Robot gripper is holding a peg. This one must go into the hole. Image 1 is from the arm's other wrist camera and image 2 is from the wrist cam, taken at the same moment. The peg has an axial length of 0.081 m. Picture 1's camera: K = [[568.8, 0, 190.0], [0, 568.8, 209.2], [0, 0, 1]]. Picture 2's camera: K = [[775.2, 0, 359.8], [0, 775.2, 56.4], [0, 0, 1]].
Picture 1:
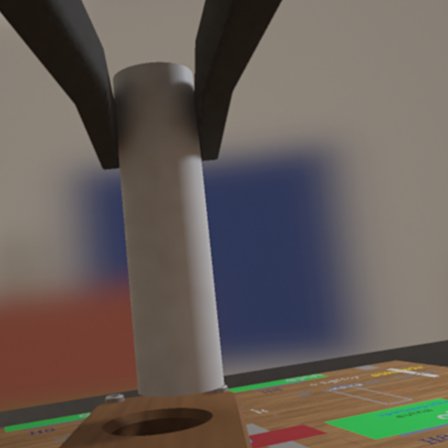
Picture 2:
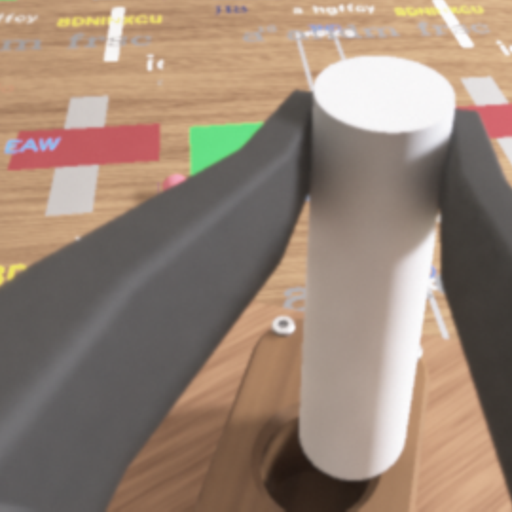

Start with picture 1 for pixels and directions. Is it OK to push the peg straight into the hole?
Not yet. Shift the peg 6.5 mm to the left and 2.6 mm nearer to the camera. Then slide it straight in.
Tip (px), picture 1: [181, 387]
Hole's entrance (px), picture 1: [157, 420]
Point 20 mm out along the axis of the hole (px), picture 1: [150, 337]
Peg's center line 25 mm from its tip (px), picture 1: [171, 287]
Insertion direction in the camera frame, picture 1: [0.10, 0.99, -0.13]
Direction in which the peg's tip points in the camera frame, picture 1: [0.10, 0.99, -0.13]
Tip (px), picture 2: [351, 429]
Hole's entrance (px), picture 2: [317, 457]
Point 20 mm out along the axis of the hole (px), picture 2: [321, 393]
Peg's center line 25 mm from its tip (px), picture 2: [360, 344]
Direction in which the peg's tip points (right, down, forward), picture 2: [-0.07, 0.87, 0.49]
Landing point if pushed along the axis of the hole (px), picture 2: [349, 449]
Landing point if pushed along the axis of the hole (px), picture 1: [183, 415]
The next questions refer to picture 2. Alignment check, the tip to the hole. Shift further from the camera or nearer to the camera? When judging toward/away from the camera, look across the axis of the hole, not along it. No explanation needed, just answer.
Nearer
